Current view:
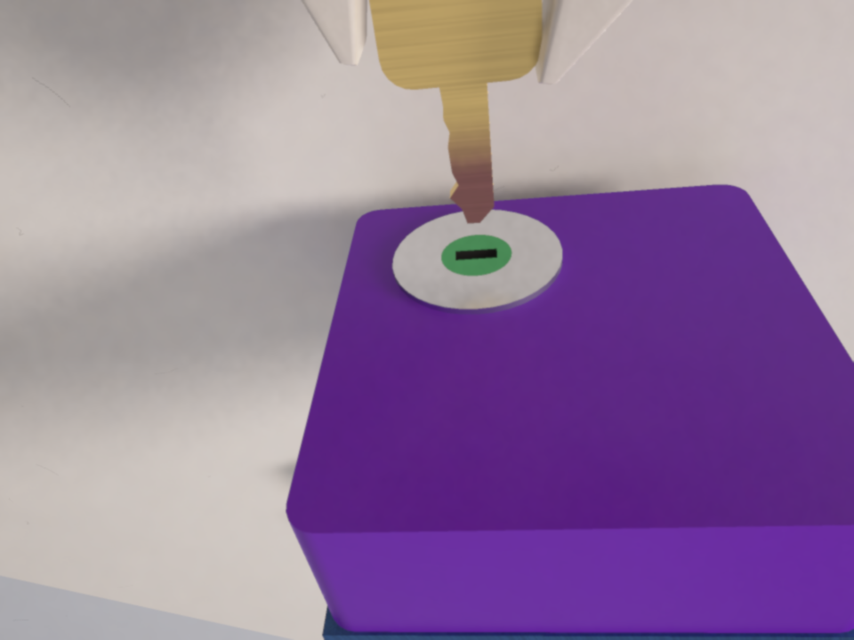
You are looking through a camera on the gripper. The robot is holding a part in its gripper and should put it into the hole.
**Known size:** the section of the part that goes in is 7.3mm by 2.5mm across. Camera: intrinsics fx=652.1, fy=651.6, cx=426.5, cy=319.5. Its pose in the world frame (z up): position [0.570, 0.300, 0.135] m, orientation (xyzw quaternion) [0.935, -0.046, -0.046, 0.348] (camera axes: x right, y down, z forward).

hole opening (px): [476, 254]
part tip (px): [473, 219]
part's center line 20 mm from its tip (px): [464, 109]
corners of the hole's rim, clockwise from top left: [455, 251], [496, 248], [497, 257], [455, 260]
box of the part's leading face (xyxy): [467, 215, 480, 223]
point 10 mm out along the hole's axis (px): [472, 208]
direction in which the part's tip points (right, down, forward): [0.12, 0.75, 0.65]
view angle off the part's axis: 57°
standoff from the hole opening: 10.1 mm
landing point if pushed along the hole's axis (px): [477, 266]
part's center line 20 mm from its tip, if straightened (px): [464, 108]
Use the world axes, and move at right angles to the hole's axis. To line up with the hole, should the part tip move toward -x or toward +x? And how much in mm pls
-x, 0.3 mm
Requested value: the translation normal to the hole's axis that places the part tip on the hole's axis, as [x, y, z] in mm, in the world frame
[-0.3, 0.0, -3.8]
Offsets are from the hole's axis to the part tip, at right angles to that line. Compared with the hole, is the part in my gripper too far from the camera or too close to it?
It's too close to the camera.
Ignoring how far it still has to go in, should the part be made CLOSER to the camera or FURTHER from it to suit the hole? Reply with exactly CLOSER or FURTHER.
FURTHER
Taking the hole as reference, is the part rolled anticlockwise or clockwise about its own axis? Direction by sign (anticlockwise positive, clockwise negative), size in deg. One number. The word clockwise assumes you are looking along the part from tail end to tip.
0
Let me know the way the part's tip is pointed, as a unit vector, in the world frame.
[0.00, -1.00, -0.01]
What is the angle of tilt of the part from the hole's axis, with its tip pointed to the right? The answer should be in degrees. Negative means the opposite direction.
0
